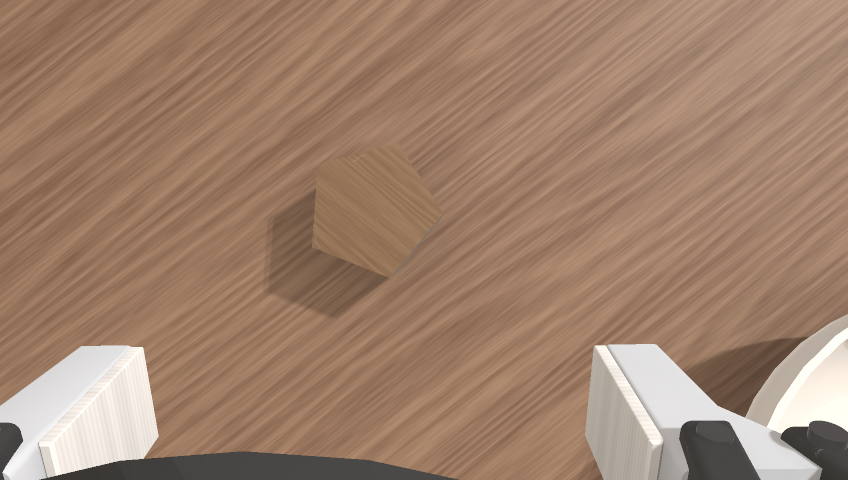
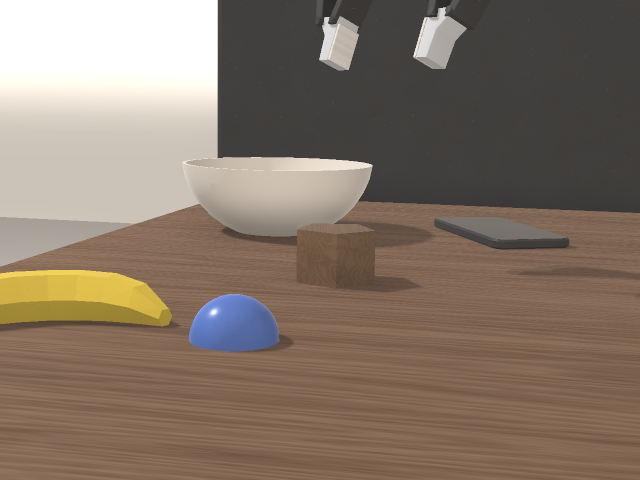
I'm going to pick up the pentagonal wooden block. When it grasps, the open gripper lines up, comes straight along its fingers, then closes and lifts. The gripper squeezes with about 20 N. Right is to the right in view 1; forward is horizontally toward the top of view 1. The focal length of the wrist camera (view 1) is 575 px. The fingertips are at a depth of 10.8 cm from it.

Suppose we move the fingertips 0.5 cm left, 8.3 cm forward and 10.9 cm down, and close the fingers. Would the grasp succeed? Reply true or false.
false

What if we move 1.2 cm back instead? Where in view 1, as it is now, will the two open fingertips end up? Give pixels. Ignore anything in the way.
(147, 456) and (587, 454)

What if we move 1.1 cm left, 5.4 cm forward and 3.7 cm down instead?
(181, 146) and (502, 145)

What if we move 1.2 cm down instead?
(179, 378) and (572, 377)

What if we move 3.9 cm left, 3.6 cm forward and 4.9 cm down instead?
(95, 217) and (395, 216)

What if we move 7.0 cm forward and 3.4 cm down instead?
(220, 80) and (546, 79)

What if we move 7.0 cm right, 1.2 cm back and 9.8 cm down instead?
(476, 362) and (705, 361)

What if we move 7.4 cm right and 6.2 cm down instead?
(501, 342) and (778, 342)

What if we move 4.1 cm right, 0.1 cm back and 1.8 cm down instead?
(379, 376) and (752, 375)
